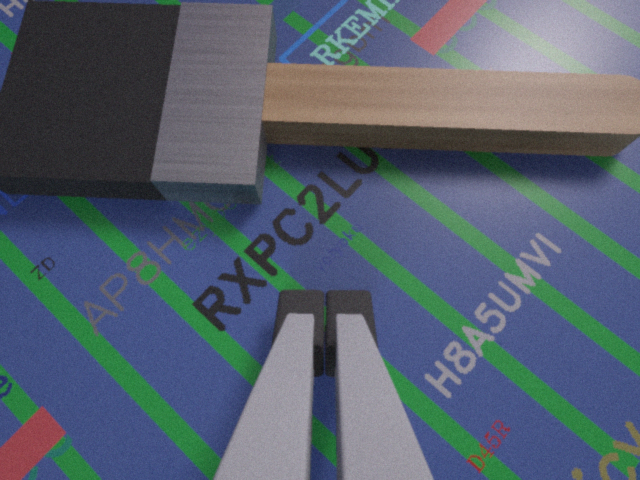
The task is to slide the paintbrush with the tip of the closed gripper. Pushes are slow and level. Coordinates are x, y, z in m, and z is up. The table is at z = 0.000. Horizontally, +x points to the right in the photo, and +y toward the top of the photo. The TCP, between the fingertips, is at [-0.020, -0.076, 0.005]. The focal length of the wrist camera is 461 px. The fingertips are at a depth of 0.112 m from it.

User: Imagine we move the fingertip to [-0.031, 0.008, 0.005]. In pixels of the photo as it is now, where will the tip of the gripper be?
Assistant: [285, 27]

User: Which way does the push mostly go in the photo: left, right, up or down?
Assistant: up

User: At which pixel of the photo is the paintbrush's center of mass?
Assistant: [251, 103]

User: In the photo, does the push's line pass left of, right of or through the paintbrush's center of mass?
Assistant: Right of it

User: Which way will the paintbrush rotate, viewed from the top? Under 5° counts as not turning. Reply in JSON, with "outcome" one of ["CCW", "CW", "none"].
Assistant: {"outcome": "CCW"}
